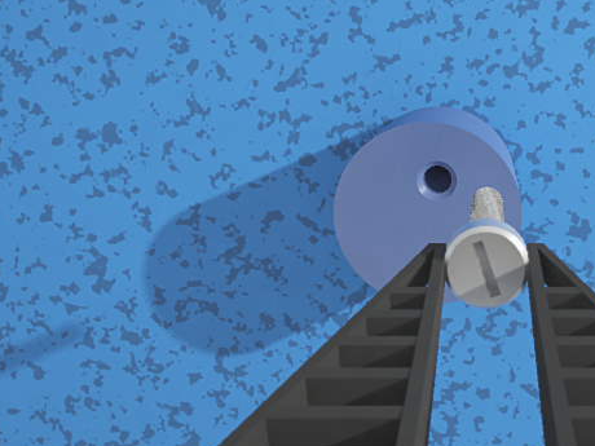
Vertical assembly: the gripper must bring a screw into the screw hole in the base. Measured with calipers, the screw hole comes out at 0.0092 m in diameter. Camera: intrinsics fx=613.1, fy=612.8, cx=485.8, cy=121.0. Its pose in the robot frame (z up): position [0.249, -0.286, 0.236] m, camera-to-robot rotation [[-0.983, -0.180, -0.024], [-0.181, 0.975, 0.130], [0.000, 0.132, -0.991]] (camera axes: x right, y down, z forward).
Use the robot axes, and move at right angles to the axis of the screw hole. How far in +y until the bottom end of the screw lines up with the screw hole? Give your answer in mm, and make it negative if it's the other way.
6.4

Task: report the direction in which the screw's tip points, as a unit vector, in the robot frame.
[-0.01, 0.02, -1.00]

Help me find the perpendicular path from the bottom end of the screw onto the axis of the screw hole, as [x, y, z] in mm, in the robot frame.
[15.0, 6.4, 0.0]

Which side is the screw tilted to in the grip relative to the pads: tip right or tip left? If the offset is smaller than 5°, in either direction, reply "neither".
neither

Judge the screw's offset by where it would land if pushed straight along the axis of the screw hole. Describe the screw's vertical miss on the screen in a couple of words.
Too far up

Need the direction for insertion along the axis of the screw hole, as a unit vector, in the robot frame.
[0.00, 0.00, -1.00]

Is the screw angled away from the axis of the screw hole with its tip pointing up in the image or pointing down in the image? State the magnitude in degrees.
Down, 1°
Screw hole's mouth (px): [436, 180]
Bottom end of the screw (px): [487, 201]
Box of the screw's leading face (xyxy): [472, 186, 502, 216]
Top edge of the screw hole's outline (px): [436, 166]
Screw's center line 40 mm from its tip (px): [486, 252]
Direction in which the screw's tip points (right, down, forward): [0.00, -0.11, 0.99]

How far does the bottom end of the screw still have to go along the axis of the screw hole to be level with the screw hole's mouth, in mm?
Hard to tell when looking along the axis: roughly 25 to 46 mm. A side view would settle it.
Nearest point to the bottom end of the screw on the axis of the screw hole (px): [424, 214]
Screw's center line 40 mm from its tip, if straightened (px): [487, 256]
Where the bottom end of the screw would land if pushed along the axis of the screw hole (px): [486, 170]
